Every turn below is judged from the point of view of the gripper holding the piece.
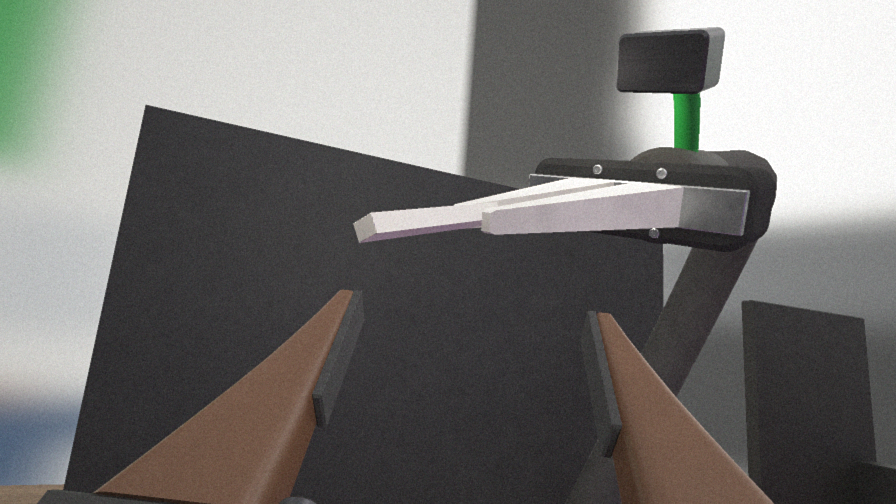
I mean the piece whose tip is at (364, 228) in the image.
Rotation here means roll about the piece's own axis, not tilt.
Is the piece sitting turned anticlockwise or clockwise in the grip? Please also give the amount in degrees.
clockwise, 27°
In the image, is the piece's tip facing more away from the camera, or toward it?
toward
